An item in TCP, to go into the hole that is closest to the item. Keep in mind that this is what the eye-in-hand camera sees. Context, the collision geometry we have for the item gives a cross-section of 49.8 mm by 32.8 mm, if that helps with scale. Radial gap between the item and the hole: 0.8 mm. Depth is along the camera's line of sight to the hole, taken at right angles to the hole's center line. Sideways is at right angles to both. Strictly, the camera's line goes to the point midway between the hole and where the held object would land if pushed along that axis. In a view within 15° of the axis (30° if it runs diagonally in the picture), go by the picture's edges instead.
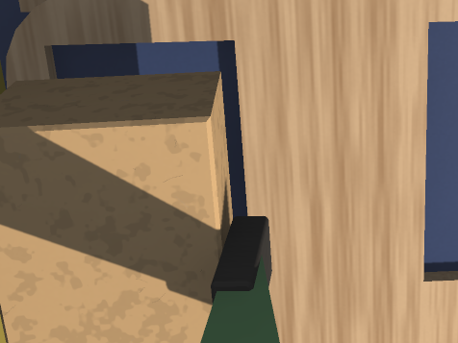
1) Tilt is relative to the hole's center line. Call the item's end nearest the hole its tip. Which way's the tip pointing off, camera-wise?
Away from the camera.
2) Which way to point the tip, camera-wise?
Toward the camera.
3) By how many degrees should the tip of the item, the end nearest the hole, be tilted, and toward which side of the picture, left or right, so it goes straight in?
3° to the right
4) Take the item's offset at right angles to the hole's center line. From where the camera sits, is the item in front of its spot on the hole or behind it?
behind
